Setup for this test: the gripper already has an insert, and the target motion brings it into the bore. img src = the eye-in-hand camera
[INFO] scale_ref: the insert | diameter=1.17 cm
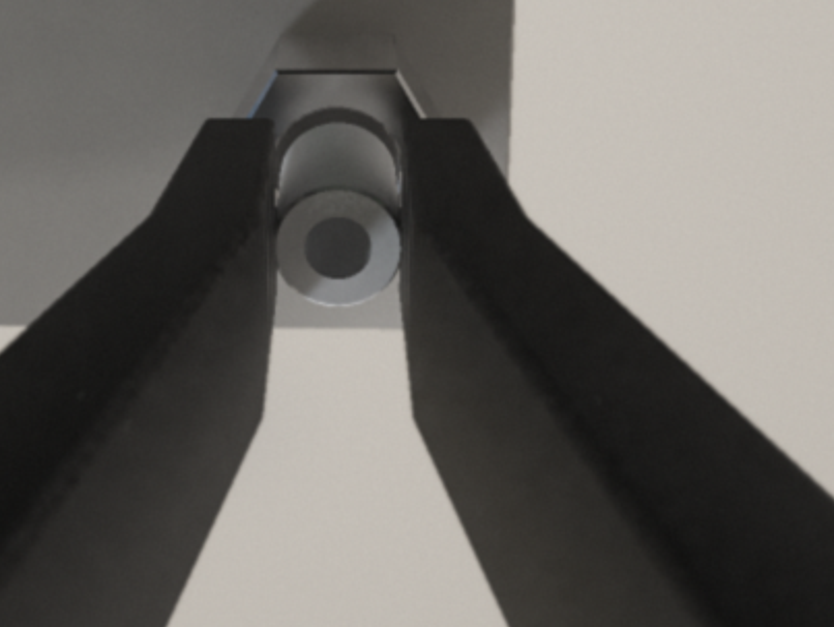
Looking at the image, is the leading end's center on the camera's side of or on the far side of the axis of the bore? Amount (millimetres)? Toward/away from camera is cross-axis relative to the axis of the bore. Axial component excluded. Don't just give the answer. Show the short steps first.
Leading end at [338, 177], bore at [336, 170]
Gap along the axis ≈ 2.3 mm
Pushed straight in, it lands at [338, 168]
Its miss has a component of 1.6 px towards the camera
Scale that way ≈ 9.0 px/mm
Offset = 1.6 / 9.0 = 0.2 mm
Answer: Camera's side, 0.2 mm

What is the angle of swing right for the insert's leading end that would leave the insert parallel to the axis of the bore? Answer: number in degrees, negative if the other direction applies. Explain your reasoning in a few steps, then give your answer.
Leading end at [338, 177]
10 mm back along its center line: [338, 217]
If it were straight, that would be at [337, 217]
The difference has a component of 0.1 px right
At about 10.61 px/mm, that's 0.1 / 10.61 = 0.0 mm
Its back end leans asin(0.0 / 10) = 0° that way
Answer: 0

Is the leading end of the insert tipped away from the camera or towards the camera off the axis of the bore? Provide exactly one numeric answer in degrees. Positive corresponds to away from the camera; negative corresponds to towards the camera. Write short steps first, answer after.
Leading end at [338, 177]
10 mm back along its center line: [338, 217]
If it were straight, that would be at [337, 217]
The difference has a component of 0.6 px towards the camera
At about 9.84 px/mm, that's 0.6 / 9.84 = 0.1 mm
Its back end leans asin(0.1 / 10) = 1° that way, so its leading end points away from the camera
Answer: 1
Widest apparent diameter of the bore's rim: 127 px
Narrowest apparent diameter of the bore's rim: 119 px
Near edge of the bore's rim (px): [336, 109]
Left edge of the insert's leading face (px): [280, 176]
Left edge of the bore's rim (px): [272, 169]
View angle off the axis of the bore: 22°
